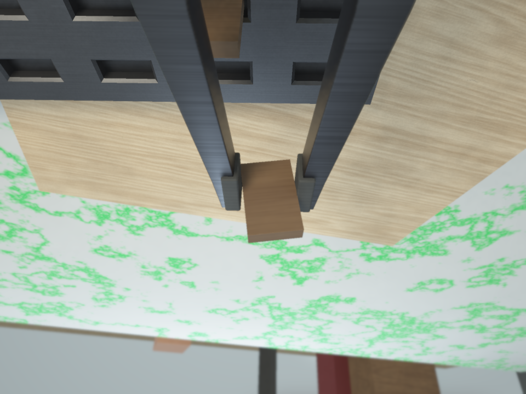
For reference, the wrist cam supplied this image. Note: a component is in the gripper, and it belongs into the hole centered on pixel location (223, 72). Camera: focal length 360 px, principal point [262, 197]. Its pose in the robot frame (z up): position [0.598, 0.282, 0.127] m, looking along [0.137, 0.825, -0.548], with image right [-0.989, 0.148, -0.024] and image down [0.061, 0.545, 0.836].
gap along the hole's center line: 35.2 mm
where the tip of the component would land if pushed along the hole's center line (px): [266, 99]
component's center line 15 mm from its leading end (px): [270, 200]
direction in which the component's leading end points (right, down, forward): [-0.12, -0.83, 0.54]

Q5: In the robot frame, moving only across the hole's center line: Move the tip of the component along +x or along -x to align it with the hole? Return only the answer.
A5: +x
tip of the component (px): [265, 166]

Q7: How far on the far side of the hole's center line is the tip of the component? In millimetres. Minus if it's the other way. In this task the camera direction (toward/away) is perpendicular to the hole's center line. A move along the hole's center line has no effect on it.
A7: 11.2

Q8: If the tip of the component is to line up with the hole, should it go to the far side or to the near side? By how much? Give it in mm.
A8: 11.2 mm to the near side

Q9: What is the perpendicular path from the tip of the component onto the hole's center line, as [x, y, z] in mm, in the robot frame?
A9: [14.9, -15.4, 0.0]
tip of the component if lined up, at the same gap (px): [214, 141]

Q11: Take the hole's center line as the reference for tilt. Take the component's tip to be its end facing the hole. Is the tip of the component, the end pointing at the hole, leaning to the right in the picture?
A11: No
